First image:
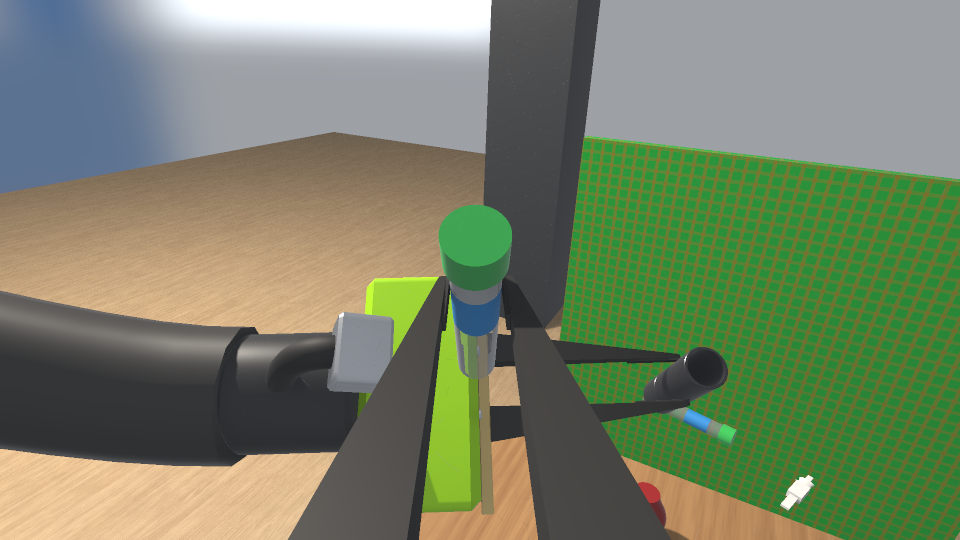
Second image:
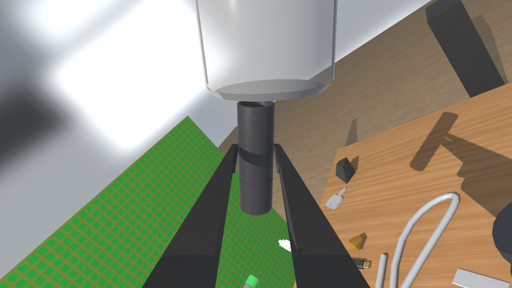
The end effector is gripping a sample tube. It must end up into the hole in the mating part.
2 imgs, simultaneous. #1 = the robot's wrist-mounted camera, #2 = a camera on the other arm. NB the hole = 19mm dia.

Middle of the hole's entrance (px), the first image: (706, 367)
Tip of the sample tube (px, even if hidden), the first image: (476, 361)
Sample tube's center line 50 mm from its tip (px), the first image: (476, 315)
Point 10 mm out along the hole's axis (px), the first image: (714, 362)
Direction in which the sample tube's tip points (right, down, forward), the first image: [0.00, 0.49, 0.87]
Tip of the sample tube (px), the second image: (269, 88)
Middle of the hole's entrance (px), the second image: (255, 102)
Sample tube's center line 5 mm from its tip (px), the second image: (267, 48)
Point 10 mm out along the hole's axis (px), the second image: (255, 85)
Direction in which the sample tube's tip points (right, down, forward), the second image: [0.06, 0.92, 0.38]
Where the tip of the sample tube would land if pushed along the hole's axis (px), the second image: (266, 259)
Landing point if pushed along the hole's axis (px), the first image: (476, 377)

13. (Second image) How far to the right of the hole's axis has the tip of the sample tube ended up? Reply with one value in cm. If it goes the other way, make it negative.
+0.29

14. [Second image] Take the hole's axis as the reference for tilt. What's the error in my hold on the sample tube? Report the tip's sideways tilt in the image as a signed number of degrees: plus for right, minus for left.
4°

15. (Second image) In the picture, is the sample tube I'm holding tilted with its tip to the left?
No

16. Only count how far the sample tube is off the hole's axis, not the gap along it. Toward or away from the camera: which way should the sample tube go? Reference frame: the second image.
Away from the camera

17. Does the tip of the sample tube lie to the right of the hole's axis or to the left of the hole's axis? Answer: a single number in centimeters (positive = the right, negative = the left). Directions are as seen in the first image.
-11.59

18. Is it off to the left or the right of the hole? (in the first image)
left
